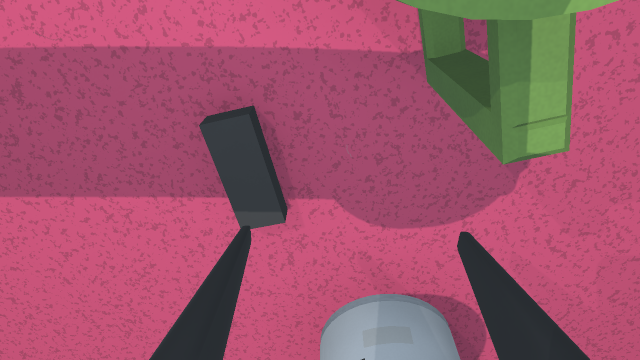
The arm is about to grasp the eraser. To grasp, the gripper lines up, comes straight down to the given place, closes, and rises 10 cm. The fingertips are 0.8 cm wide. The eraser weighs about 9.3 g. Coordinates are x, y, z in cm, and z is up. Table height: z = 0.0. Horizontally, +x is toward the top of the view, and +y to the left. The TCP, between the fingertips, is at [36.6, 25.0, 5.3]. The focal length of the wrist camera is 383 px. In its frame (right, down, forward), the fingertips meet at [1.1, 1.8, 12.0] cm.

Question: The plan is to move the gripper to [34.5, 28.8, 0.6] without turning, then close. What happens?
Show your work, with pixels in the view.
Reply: Open fingertips: [190, 207] and [334, 211]
Their height above the table: 0.6 cm
Way in: clear.
The fingers overlap it by 0.5 cm from their tips.
Width at the pads: 2.2 cm
Once gripped, the pads press on it about 5° from head-on.
Weight: about 9.3 g
Center of mass: [247, 171], 2.0 cm horizontally from the middle of where it's gripped
The pads can hold that.
Answer: It's held firmly, and lifts cleanly.
